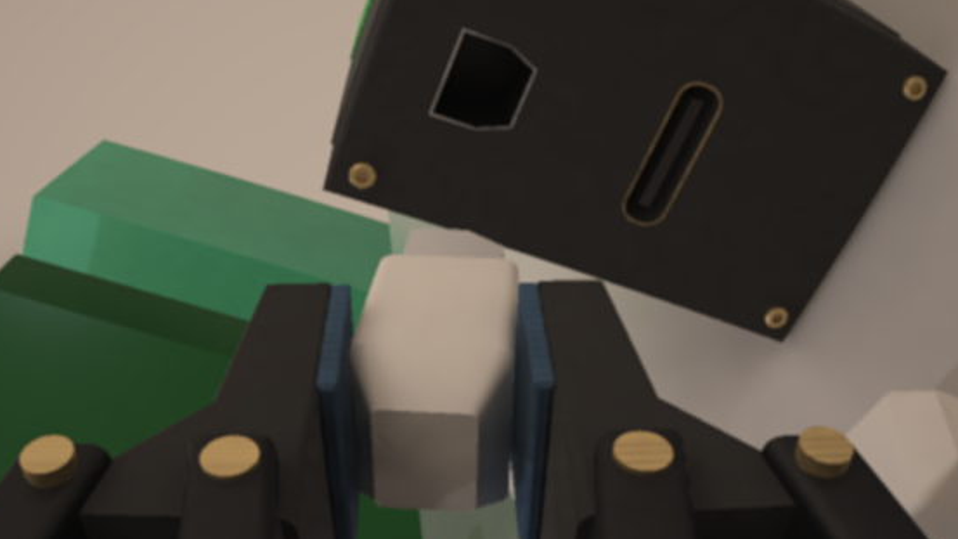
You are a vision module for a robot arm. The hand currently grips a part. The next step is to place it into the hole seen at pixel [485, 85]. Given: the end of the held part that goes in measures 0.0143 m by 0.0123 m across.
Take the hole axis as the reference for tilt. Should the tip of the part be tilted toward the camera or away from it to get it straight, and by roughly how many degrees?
Toward the camera, 6°
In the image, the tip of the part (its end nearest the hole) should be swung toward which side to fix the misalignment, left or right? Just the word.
left
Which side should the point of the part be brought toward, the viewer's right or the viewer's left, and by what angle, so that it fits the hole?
The viewer's left, 5°
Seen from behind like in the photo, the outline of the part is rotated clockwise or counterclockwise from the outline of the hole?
counterclockwise
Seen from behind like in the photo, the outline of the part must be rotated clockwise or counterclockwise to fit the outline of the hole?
clockwise
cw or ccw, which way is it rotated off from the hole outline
ccw
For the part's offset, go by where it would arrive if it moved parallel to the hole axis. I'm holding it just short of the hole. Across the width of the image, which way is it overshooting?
To the left.
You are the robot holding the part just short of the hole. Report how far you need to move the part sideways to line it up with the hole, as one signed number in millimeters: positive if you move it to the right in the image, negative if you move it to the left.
+6.8 mm
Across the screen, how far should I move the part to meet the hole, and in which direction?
6.8 mm to the right
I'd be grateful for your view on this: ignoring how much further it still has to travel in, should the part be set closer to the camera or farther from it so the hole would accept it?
closer
